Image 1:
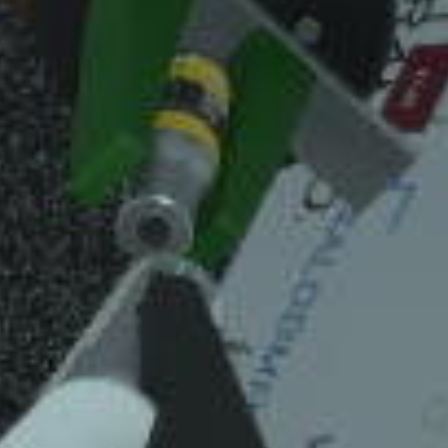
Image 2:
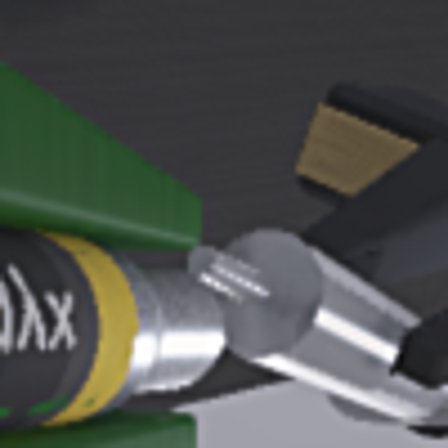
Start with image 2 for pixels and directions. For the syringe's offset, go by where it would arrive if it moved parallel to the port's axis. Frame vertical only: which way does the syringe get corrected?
Toward the bottom
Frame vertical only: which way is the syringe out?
Toward the top
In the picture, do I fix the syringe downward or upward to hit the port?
Fix it downward in the picture.
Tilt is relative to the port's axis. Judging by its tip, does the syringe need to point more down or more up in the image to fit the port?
down
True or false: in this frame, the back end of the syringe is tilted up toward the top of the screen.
False
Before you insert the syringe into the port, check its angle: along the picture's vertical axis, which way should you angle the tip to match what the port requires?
Down
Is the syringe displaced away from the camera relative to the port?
No
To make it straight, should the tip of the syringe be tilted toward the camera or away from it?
The tip should be tilted 4.8° toward the camera.
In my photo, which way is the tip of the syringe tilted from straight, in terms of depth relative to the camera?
Away from the camera
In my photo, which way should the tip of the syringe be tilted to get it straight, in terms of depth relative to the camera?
Toward the camera
